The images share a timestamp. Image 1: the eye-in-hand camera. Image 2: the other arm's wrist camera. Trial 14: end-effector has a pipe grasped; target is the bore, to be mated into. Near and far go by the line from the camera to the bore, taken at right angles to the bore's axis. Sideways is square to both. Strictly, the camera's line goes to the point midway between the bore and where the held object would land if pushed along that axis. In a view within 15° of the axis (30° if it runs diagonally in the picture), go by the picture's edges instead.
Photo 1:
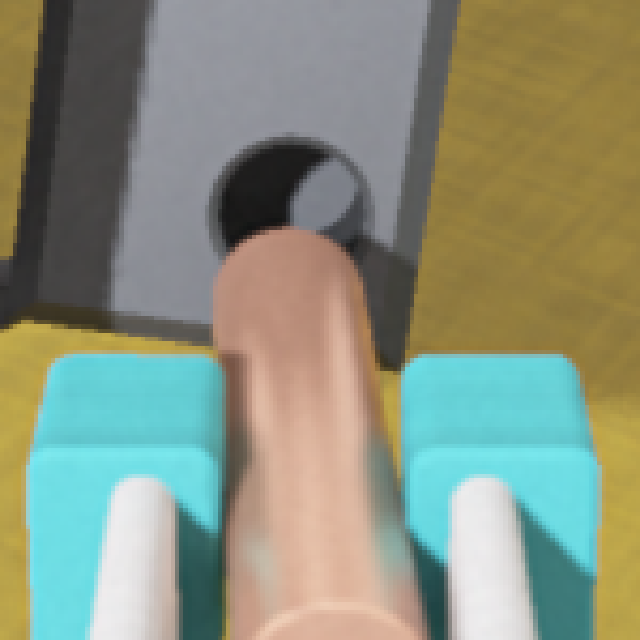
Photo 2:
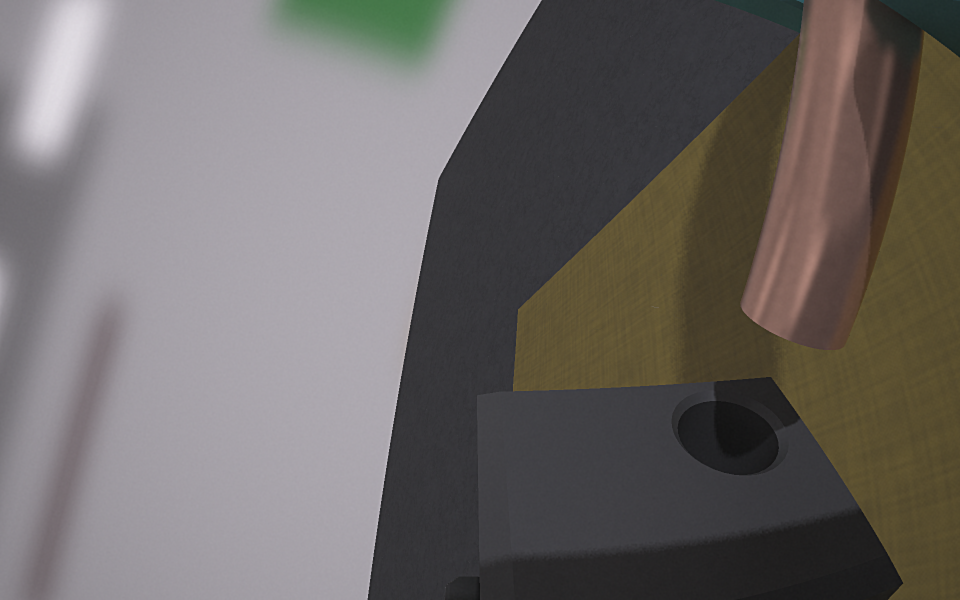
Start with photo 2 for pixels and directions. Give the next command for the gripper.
Tilt the pipe's rear end 3.0° to the left and 7.3° toward the viewer, pivoting on its tip. Shift the pipe 2 mm to the left and 2 mm toward the viewer. Then guide it straight in.
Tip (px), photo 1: (287, 299)
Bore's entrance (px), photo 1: (291, 217)
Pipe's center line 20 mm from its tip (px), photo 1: (302, 418)
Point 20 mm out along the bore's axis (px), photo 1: (289, 284)
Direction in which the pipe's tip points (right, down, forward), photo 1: [-0.03, -0.35, 0.94]
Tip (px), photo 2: (793, 320)
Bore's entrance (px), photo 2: (731, 429)
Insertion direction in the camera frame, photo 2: [0.01, 0.88, 0.48]
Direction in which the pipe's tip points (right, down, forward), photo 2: [-0.11, 0.90, 0.41]
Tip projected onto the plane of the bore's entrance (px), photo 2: (757, 424)
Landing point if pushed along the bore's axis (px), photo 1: (288, 260)
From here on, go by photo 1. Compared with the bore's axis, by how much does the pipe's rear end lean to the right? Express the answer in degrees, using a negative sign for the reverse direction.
2.8
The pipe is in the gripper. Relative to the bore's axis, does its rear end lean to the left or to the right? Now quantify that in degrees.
2.8° right
